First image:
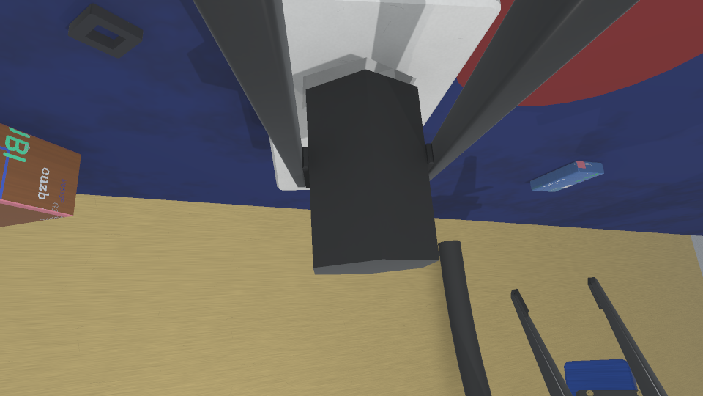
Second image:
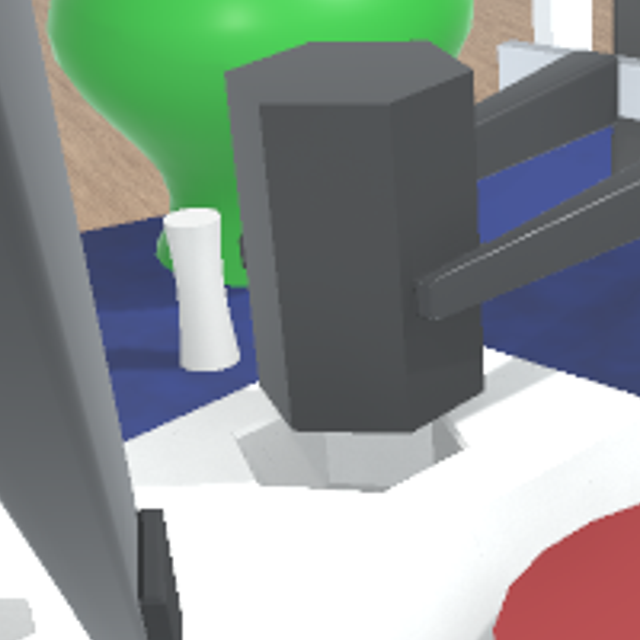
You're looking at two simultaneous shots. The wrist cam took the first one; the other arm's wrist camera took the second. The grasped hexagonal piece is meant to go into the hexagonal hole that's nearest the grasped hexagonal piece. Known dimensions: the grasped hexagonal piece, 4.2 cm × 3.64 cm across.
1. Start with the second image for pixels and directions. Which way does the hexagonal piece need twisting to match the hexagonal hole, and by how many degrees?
Clockwise, 4°

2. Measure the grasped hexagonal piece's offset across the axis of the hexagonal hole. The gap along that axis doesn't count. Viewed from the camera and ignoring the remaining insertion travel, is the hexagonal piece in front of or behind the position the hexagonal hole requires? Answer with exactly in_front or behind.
behind

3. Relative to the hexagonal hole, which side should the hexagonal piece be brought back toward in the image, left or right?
Left
